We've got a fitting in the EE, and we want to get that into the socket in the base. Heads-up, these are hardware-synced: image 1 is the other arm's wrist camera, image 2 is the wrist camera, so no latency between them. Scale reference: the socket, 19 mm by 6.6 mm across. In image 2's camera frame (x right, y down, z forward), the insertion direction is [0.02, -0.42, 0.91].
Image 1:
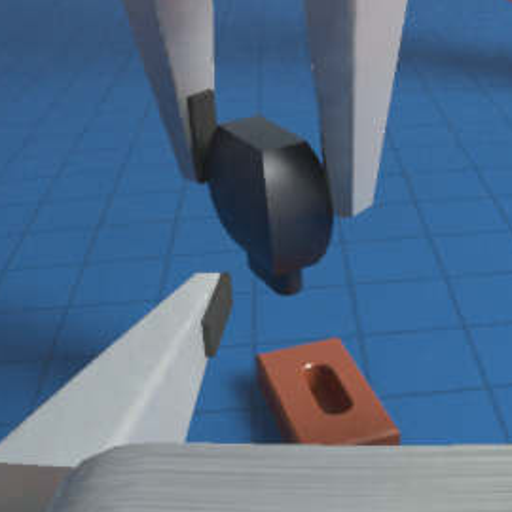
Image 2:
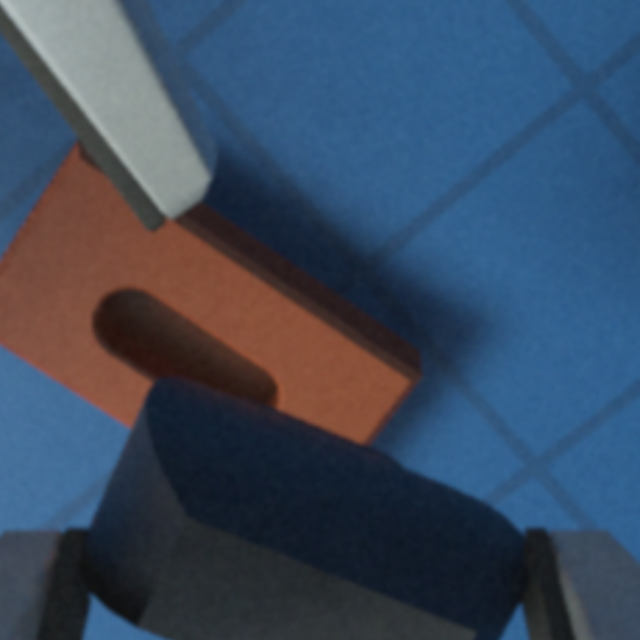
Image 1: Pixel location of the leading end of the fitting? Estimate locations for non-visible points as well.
(275, 277)

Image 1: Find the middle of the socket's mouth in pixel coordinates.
(326, 387)

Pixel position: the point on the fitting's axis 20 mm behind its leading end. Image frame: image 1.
(265, 186)

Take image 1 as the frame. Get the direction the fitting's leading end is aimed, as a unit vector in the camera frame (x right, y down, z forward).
[0.04, 0.88, 0.47]

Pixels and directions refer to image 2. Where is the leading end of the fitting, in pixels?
(306, 455)

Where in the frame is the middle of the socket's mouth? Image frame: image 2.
(188, 361)

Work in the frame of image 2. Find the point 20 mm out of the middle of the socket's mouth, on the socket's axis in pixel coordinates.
(170, 442)

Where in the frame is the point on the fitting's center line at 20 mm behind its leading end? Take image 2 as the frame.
(306, 560)

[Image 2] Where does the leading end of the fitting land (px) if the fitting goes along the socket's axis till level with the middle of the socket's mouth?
(311, 360)

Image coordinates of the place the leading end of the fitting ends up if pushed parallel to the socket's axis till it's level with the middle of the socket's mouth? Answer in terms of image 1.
(284, 371)

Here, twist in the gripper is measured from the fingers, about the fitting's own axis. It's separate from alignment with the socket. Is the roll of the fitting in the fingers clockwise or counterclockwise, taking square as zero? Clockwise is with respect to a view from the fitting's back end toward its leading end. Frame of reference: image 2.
Clockwise

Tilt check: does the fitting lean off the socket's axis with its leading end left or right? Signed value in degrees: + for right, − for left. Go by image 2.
-1.2

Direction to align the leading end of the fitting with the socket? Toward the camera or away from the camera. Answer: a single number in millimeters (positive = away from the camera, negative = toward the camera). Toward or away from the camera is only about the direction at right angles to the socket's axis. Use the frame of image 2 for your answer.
+1.7

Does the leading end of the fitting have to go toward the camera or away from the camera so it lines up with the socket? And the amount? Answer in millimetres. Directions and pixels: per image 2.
1.7 mm away

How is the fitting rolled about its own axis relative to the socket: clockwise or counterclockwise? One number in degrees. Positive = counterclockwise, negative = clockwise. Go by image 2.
+11.1

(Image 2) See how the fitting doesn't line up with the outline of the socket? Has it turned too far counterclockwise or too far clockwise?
counterclockwise

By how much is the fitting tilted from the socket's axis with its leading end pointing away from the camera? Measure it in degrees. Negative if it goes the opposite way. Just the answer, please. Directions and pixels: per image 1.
-0.8

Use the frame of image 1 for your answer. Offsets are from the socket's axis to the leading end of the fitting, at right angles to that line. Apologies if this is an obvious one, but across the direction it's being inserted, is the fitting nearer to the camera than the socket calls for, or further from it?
further
